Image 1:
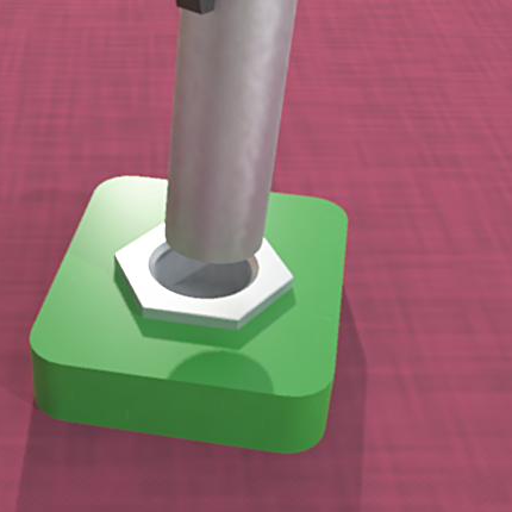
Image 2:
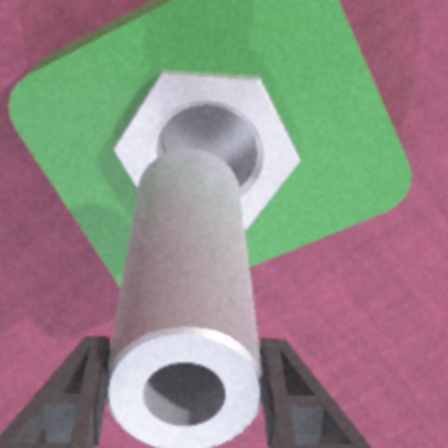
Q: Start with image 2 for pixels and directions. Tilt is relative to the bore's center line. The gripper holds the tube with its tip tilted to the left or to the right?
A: The tip is tilted to the left.
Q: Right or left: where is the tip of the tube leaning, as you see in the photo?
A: left
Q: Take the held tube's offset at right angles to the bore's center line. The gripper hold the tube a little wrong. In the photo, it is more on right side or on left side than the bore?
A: Left side
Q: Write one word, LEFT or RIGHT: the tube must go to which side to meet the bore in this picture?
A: RIGHT
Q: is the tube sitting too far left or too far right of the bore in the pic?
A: too far left
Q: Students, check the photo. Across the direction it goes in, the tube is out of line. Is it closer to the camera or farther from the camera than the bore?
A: Farther
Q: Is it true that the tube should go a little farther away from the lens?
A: No
